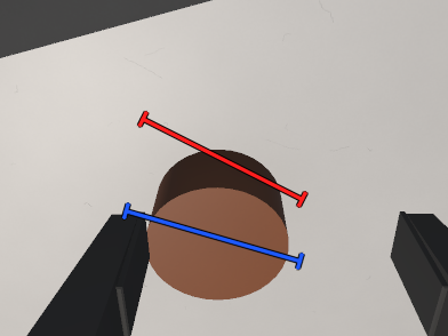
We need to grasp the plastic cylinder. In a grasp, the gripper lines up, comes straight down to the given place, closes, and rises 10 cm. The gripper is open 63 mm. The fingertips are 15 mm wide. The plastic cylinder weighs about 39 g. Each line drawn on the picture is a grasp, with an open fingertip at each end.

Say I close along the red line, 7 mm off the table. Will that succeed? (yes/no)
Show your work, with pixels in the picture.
Open fingertips: [143, 119] and [302, 199]
Way in: clear.
The fingers overlap it by 17 mm from their tips.
They meet a corner or a slope.
That's too steep for friction to hold.
Answer: no
